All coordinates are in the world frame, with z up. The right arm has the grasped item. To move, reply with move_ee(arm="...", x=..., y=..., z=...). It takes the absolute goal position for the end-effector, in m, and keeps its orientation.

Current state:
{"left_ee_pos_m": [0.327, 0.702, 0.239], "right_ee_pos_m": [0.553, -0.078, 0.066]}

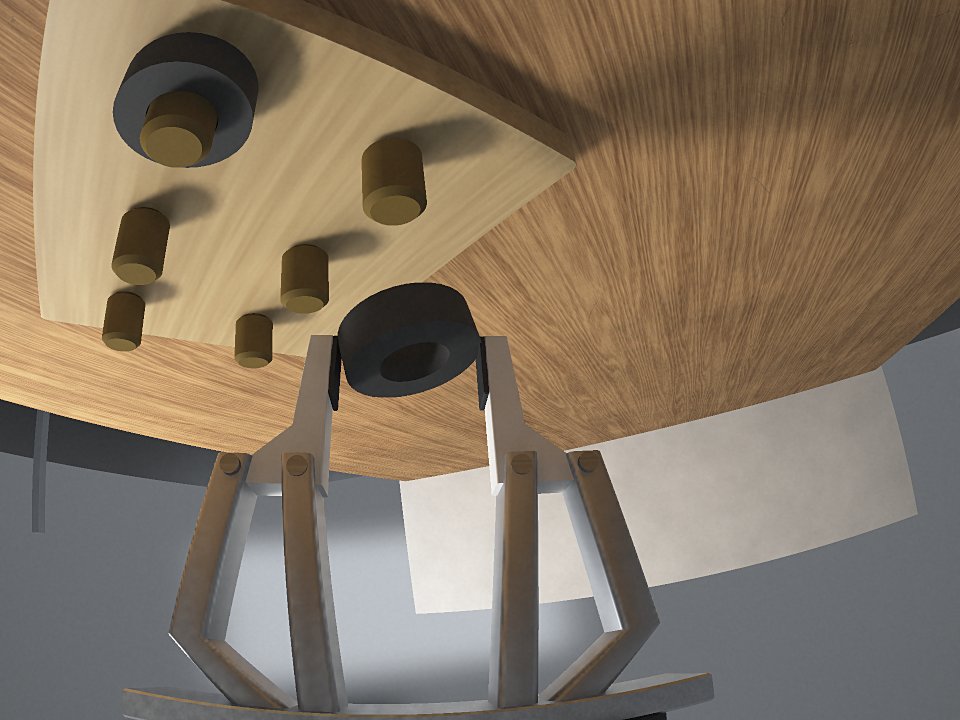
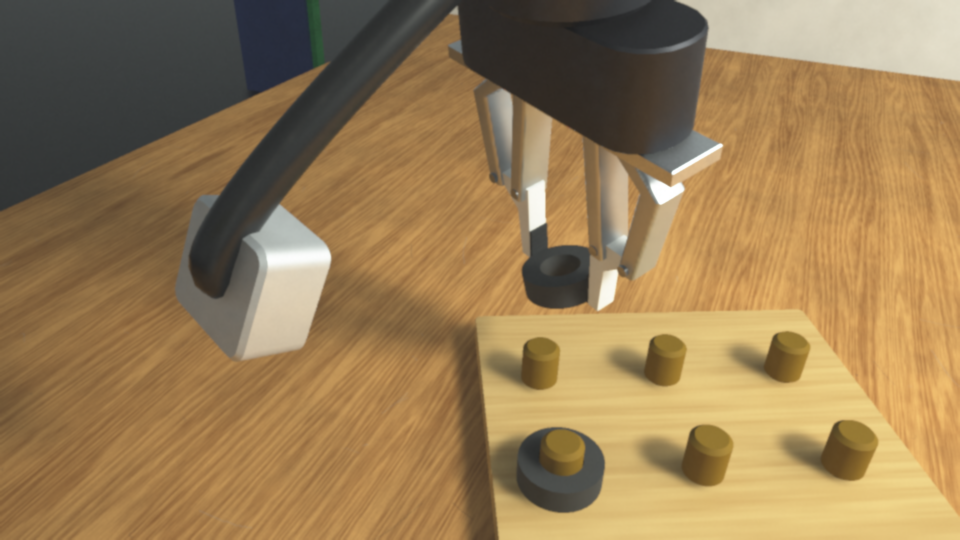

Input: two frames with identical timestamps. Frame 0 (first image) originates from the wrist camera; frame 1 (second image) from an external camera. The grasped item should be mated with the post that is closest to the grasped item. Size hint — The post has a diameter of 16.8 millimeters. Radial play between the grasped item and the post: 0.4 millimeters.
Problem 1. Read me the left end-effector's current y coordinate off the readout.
0.702
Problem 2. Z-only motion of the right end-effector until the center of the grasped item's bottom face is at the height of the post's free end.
move_ee(arm="right", x=0.553, y=-0.078, z=0.038)
